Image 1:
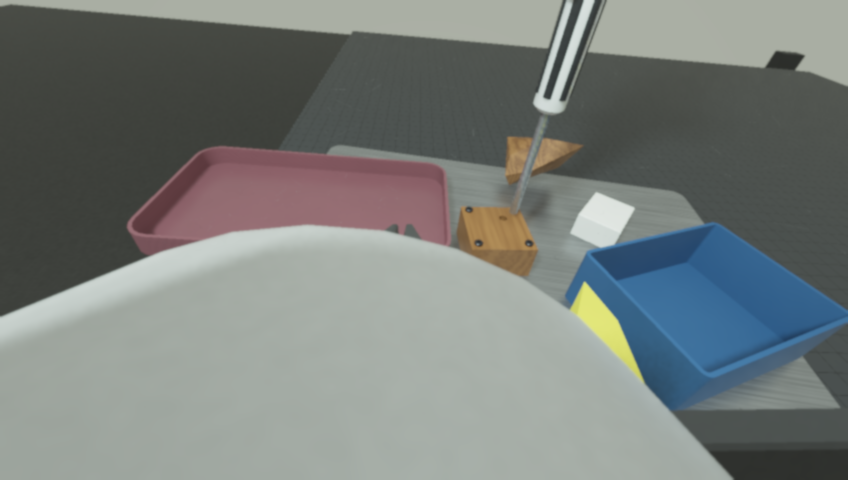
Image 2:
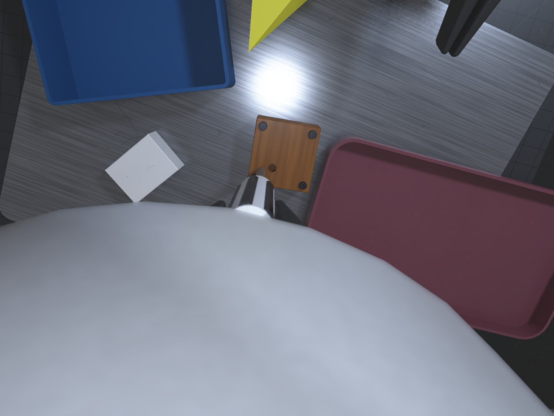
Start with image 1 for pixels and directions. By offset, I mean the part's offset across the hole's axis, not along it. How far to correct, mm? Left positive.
6 mm

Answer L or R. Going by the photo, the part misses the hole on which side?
R

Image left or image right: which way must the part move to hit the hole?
Image left

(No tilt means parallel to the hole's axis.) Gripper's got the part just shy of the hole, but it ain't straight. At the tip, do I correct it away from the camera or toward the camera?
Toward

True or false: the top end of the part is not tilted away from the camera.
True

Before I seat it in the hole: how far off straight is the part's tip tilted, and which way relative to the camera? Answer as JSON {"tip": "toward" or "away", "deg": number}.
{"tip": "away", "deg": 3.2}

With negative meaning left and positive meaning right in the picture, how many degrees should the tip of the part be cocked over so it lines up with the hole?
1.5°

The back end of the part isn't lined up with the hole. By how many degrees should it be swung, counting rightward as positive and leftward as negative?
-1.5°

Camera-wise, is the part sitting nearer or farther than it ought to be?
farther
